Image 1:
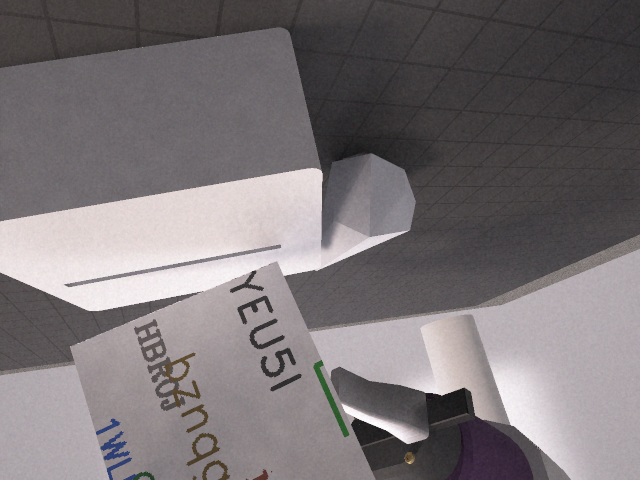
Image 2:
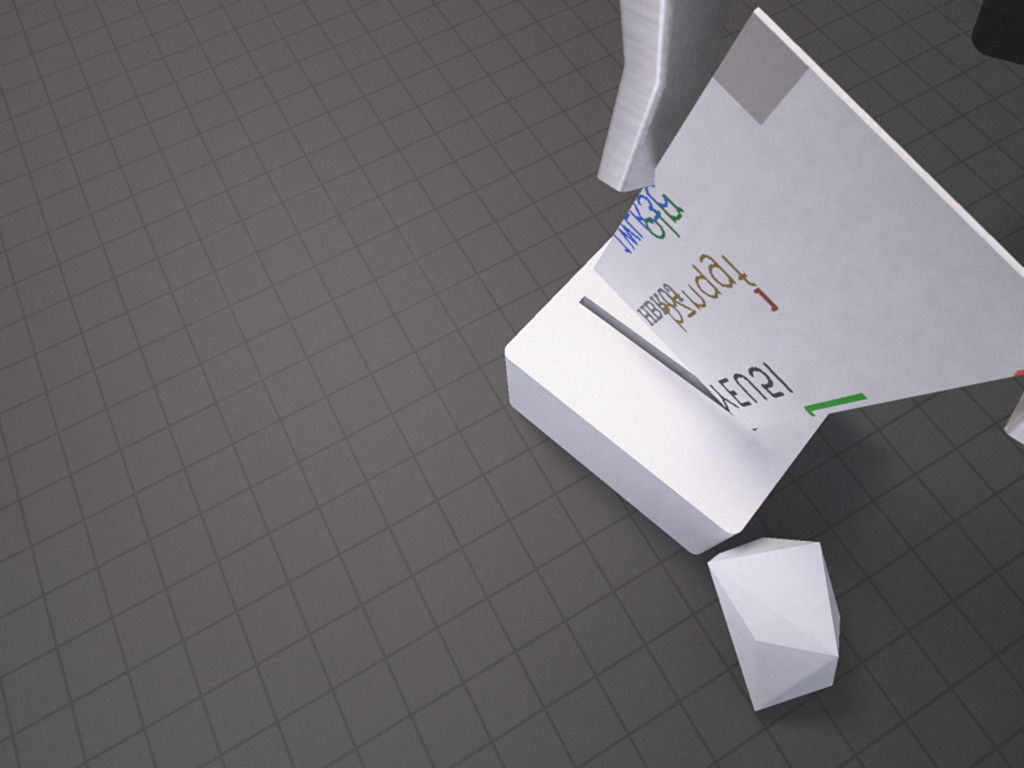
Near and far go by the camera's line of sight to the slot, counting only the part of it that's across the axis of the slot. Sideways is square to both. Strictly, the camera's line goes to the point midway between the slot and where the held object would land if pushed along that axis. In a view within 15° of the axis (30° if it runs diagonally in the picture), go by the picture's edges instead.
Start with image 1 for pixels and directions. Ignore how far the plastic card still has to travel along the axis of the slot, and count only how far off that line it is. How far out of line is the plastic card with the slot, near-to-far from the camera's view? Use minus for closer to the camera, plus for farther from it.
+1.1 mm
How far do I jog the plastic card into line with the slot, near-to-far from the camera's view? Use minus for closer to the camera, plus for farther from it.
-1.1 mm
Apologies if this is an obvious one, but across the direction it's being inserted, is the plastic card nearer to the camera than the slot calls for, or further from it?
further
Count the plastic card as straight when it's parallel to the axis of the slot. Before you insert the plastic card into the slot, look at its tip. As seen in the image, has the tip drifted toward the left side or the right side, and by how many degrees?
The left side, 15 degrees
